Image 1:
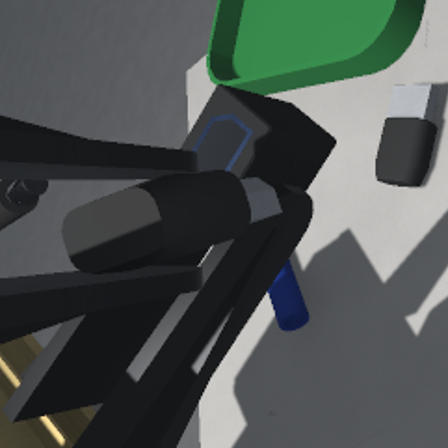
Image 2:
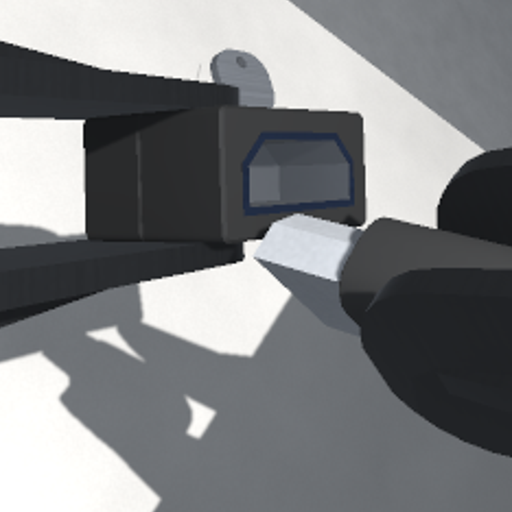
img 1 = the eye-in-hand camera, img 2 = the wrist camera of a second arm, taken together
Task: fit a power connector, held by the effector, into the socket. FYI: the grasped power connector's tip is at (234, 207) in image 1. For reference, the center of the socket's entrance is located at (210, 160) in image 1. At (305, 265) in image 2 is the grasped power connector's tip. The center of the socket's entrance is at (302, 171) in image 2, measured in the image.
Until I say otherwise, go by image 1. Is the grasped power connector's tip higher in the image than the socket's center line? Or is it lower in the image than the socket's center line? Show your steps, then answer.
Leading end at (234, 207), socket at (210, 160)
Gap along the axis ≈ 2.3 mm
Pushed straight in, it lands at (242, 207)
Its miss has a component of 43.8 px toward the bottom of the picture
Scale that way ≈ 5.55 px/mm
Offset = 43.8 / 5.55 = 7.9 mm
=> Lower
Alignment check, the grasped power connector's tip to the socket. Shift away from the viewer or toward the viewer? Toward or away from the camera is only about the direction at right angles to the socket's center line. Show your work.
Image 1: leading end at (234, 207), socket at (210, 160)
Image 2: leading end at (305, 265), socket at (302, 171)
Let g be the gap along the axis, d the offset away from image 1's camera, and s the offset downward in image 1
s ≈ 7.9 mm
In image 1 it looks -5.0 mm out along the axis: 0.64 g + 0.77 d - 0.03 s = -5.0
In image 2 it looks 0.1 mm out along the axis: 0.74 g - 0.36 d - 0.57 s = 0.1
Solving: g = 2.3 mm, d = -8.1 mm
=> Away
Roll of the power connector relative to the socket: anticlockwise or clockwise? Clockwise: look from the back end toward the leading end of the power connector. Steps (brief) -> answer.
Across its leading end, its midline runs from (228, 187) to (241, 226)
Matched to the socket, that would run from (219, 195) to (250, 219)
So it's rolled about 37° clockwise
=> Clockwise
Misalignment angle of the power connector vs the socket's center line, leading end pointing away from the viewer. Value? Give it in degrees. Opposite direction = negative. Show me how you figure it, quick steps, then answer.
Leading end at (234, 207)
30 mm back along its center line: (127, 228)
If it were straight, that would be at (99, 202)
The difference has a component of 26.3 px toward the viewer
At about 5.36 px/mm, that's 26.3 / 5.36 = 4.9 mm
Its back end leans asin(4.9 / 30) = 9° that way, so its leading end points away from the viewer
=> 9
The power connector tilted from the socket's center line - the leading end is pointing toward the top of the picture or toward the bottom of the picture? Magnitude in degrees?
Up, 6 deg
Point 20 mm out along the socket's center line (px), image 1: (128, 150)
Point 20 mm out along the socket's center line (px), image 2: (442, 166)
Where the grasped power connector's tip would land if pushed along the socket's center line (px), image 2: (291, 265)
